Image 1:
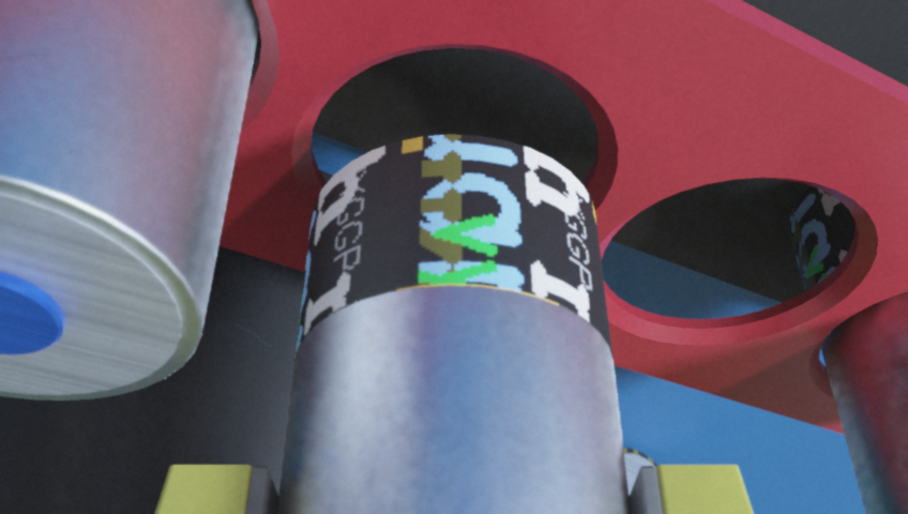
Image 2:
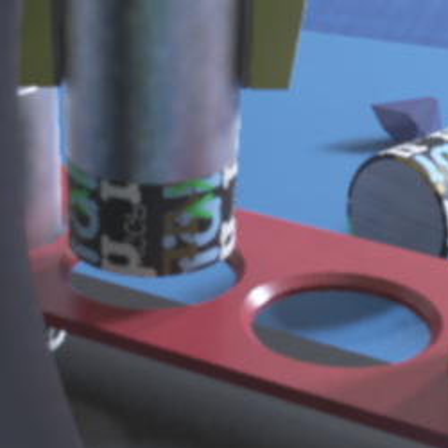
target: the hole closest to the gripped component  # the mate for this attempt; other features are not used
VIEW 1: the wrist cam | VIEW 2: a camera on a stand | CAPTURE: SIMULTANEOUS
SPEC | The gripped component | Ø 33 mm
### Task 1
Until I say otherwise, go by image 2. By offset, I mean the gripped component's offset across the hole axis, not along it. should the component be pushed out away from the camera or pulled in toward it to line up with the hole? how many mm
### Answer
pushed out away from the camera, 3 mm
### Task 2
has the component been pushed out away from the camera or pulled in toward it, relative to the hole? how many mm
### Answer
pulled in toward the camera, 3 mm
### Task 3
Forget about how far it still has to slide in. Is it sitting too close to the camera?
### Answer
Yes
